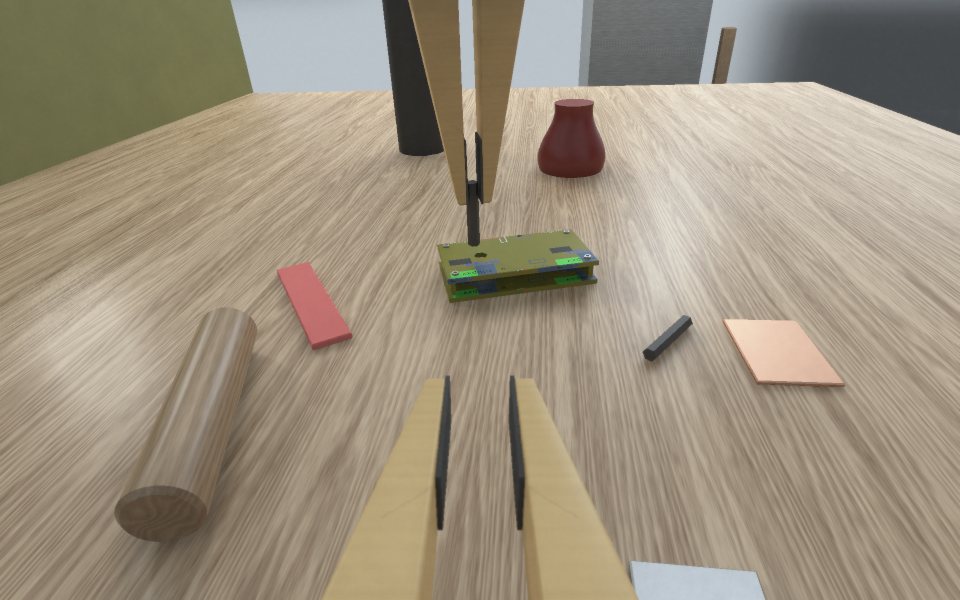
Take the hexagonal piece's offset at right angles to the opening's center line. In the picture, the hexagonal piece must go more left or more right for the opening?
More right
